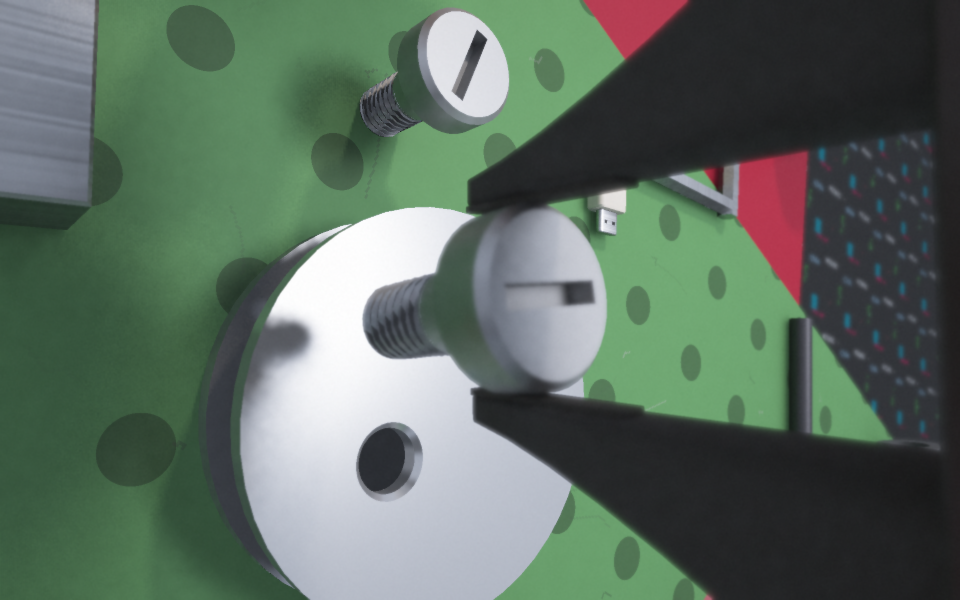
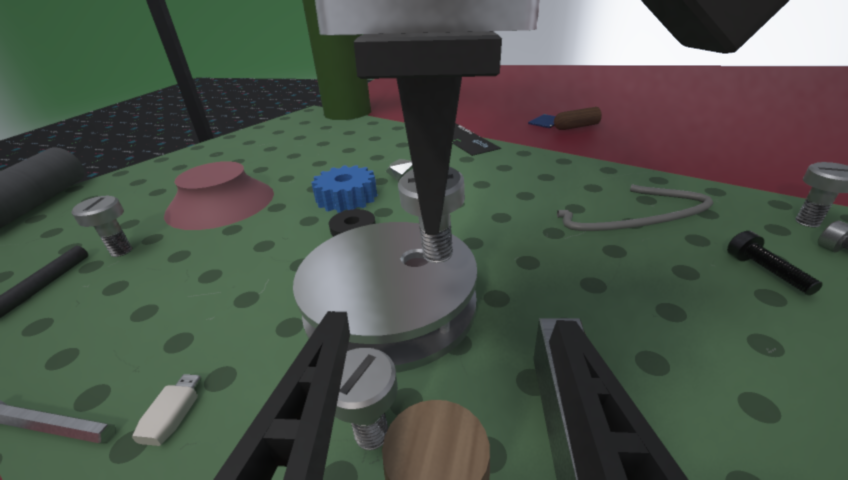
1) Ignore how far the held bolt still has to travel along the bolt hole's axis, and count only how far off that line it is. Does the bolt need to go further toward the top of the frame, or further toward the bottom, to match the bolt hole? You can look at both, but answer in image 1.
Further toward the bottom

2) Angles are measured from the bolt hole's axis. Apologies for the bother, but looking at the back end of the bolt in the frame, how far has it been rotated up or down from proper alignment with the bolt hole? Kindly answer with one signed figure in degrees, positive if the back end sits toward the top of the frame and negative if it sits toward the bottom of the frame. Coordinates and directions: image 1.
+4°

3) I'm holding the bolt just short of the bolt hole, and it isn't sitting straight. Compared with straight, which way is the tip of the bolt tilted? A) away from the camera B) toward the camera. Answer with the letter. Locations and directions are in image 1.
B

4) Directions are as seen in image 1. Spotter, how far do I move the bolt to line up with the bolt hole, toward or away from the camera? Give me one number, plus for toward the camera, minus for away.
-16 mm
